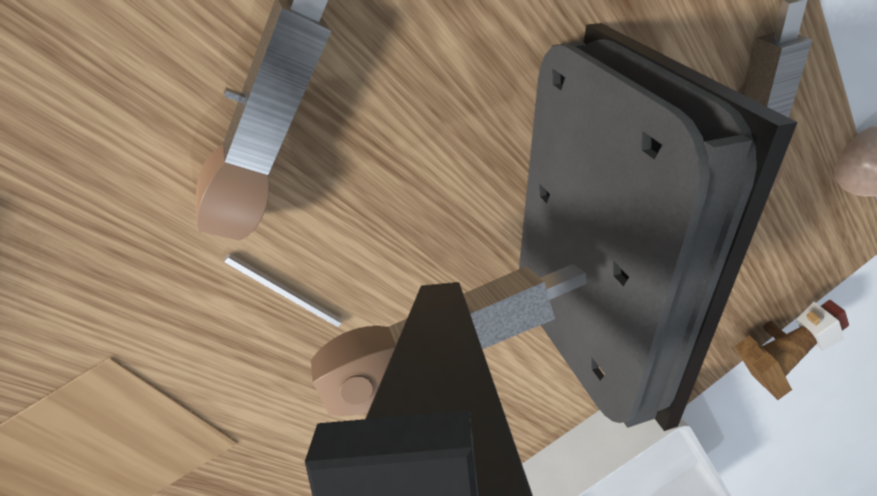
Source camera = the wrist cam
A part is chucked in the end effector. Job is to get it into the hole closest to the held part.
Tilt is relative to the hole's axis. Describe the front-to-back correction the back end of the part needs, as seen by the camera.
Leaning toward the camera
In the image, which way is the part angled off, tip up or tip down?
Tip up
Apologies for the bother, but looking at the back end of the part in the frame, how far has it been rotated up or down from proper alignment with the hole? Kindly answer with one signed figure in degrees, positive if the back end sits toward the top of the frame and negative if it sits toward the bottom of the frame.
-9°
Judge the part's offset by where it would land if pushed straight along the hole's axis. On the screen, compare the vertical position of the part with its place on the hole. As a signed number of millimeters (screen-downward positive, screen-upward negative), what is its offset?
-2.7 mm
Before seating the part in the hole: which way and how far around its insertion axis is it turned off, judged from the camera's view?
counterclockwise 18°
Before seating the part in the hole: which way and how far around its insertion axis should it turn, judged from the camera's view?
clockwise 18°
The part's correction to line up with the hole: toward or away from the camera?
Toward
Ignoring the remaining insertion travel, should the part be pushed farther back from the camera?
No.
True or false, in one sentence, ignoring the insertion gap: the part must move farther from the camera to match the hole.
False, it must not move farther from the camera.
